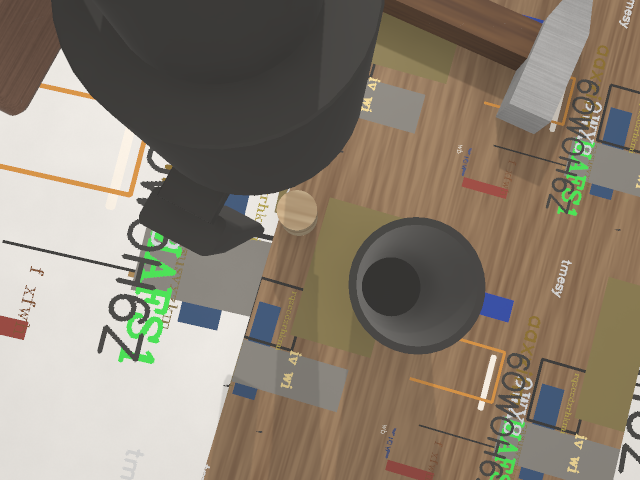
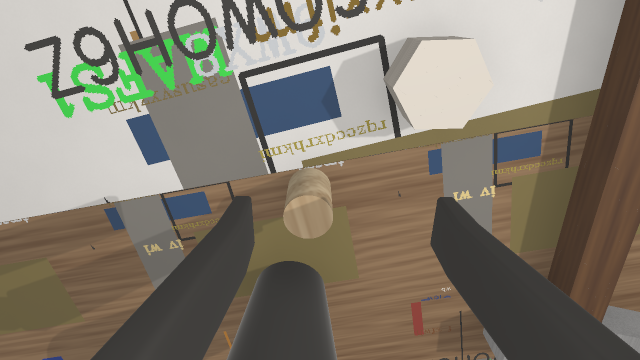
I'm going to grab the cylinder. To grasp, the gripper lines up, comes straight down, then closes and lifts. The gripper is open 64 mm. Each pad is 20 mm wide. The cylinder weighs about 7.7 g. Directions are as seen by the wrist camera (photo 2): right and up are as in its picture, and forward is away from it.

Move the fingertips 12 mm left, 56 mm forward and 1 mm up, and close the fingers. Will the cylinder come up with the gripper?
Yes

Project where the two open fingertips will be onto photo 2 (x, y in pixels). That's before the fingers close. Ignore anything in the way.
(250, 206) and (376, 207)

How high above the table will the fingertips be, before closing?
12 mm
